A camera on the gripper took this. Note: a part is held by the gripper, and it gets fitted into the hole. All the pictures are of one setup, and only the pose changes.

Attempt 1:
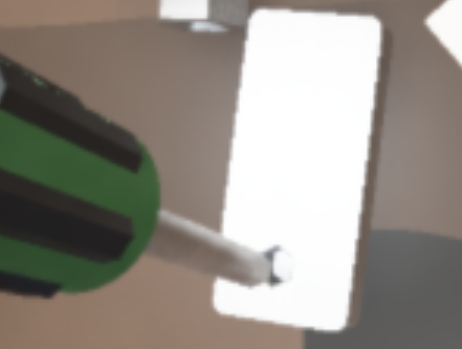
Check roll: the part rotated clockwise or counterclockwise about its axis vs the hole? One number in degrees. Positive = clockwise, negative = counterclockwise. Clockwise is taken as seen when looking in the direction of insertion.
2
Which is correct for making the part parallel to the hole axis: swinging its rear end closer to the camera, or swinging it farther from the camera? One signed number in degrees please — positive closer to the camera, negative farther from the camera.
-2
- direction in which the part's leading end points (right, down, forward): [0.26, 0.25, 0.93]

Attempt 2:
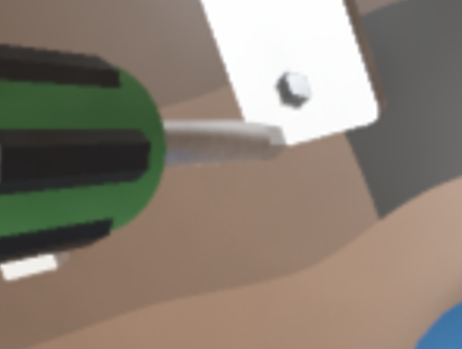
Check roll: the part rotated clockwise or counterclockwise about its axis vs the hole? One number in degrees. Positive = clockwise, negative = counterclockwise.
-4
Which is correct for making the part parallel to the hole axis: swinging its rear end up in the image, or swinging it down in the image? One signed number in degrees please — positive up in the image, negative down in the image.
-16
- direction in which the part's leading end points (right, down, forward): [0.29, 0.00, 0.96]

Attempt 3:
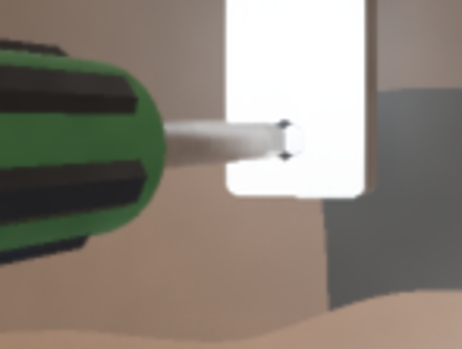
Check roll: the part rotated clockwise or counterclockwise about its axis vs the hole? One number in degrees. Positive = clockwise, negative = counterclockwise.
0
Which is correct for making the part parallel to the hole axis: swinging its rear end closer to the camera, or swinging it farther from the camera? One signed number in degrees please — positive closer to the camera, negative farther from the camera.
0
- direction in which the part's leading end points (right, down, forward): [0.29, 0.00, 0.96]

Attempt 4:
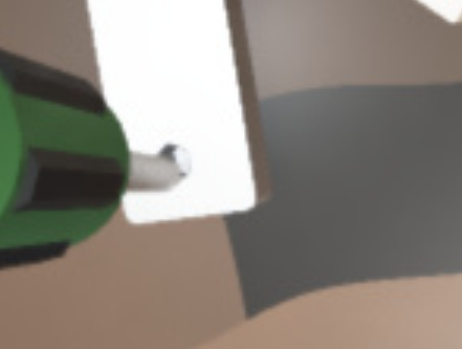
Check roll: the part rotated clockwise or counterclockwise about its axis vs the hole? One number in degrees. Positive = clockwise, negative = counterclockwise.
0
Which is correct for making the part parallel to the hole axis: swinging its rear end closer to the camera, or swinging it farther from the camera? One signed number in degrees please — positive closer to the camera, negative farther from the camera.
-14
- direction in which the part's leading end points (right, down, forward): [0.07, 0.07, 1.00]

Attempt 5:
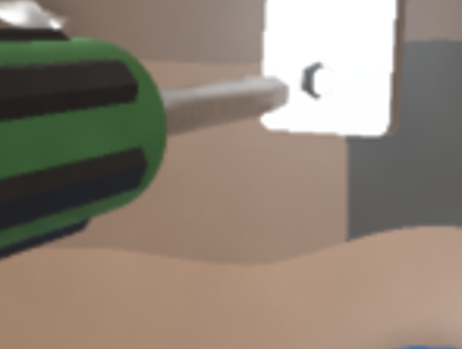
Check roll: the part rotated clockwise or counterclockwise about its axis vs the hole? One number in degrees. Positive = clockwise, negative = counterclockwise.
-1
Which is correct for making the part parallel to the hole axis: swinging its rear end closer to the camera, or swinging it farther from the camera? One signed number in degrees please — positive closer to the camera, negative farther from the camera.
0
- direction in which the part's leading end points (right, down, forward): [0.30, -0.09, 0.95]

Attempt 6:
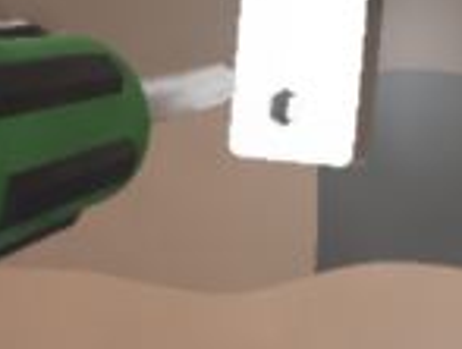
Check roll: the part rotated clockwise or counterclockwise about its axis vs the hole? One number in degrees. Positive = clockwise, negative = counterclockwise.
-4
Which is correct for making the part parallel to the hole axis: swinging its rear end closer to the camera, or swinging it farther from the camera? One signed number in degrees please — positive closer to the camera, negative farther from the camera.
-14
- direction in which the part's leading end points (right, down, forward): [0.19, -0.11, 0.98]

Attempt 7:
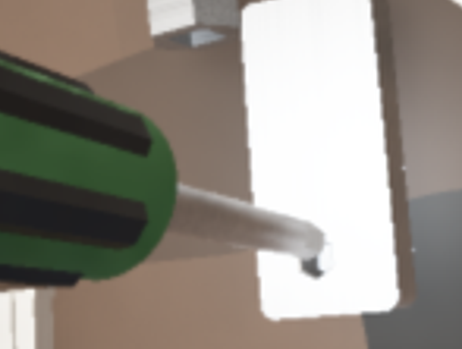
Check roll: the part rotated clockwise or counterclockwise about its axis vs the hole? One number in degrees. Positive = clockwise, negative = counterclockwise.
12
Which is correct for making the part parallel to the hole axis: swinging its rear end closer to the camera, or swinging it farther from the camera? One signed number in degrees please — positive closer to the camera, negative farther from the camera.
-2
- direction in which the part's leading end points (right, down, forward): [0.38, 0.19, 0.91]
